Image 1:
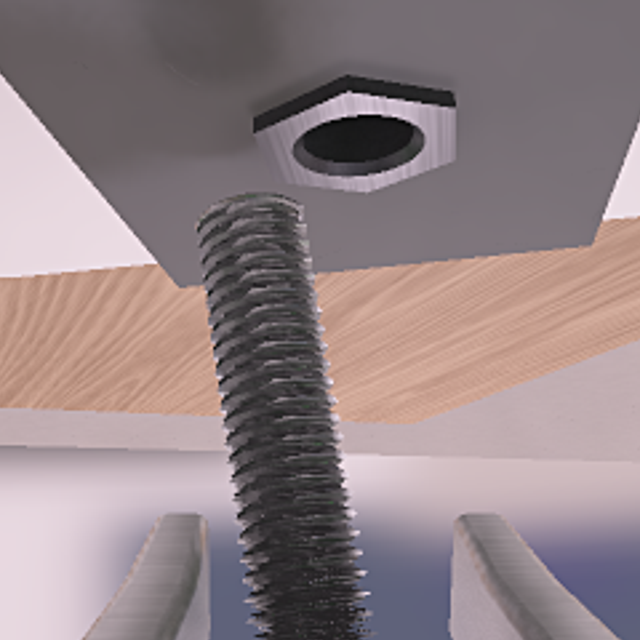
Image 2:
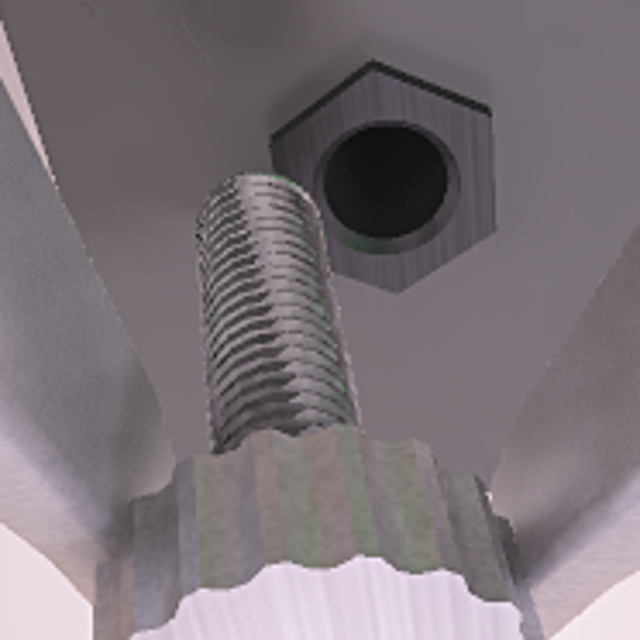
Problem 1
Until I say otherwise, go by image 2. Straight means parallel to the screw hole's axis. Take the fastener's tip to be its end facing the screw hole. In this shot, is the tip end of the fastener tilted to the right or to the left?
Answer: It's tilted to the left.

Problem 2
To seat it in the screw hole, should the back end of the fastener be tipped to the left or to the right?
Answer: left

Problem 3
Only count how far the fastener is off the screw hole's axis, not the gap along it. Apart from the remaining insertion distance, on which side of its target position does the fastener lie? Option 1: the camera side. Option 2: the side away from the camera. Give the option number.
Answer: 1

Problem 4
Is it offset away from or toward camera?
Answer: Toward

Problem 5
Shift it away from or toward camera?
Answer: Away

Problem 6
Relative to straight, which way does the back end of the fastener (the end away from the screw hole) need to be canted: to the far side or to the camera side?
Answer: Far side

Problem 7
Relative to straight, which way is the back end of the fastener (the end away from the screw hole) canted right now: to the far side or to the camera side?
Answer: Camera side

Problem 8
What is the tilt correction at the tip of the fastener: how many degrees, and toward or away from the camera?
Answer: 4° toward the camera

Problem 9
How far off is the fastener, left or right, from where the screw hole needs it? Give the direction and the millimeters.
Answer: 20.4 mm left

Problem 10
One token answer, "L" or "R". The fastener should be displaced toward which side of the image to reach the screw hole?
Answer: R
